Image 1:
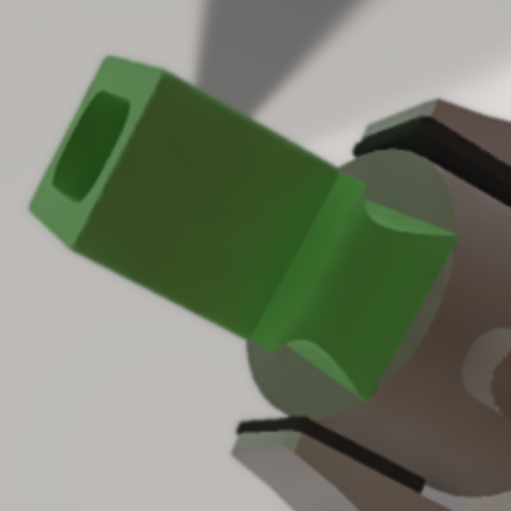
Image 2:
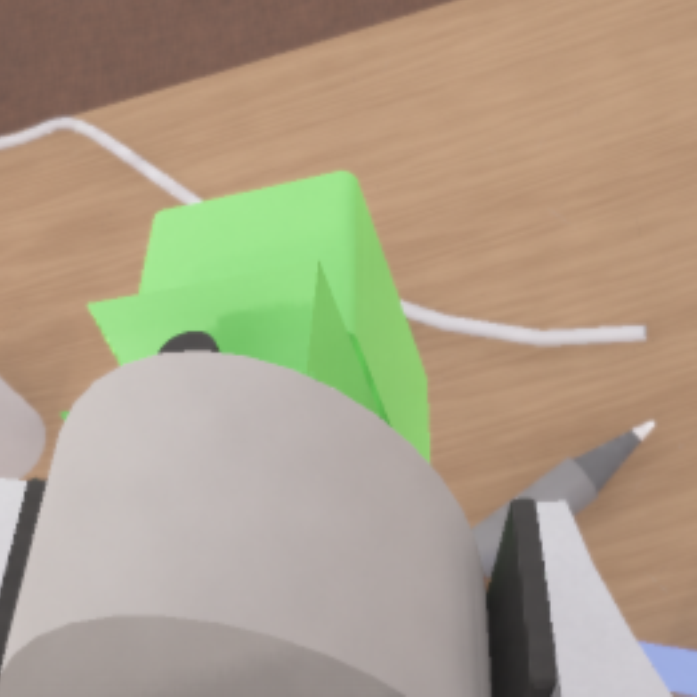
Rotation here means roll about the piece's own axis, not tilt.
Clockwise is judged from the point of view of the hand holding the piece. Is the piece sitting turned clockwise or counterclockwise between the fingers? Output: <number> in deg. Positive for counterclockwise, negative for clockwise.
18.9
